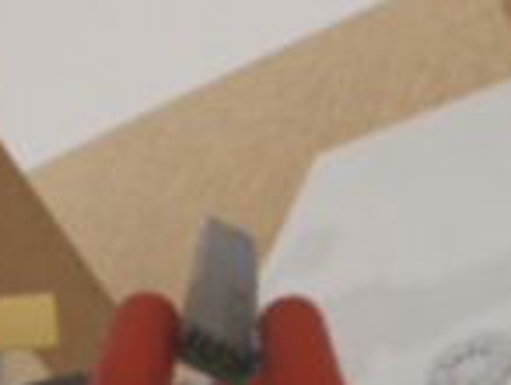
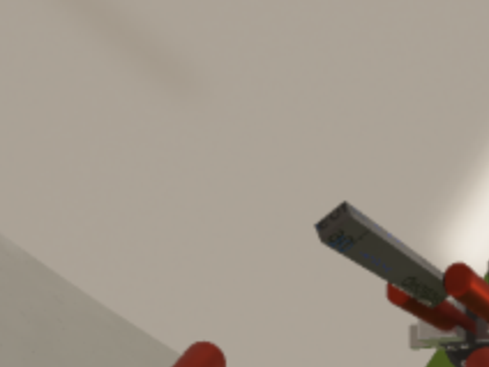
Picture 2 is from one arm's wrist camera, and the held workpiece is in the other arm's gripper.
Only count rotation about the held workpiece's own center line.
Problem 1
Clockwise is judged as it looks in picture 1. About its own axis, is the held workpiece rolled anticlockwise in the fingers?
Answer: No

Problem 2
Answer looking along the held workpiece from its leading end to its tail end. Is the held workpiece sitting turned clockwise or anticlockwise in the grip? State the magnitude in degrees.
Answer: Anticlockwise, 28°

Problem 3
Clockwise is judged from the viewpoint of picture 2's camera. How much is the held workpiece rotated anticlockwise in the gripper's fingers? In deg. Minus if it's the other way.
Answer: 28

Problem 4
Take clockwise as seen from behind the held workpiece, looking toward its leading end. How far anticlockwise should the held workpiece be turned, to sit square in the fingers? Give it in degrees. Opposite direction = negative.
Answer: 28
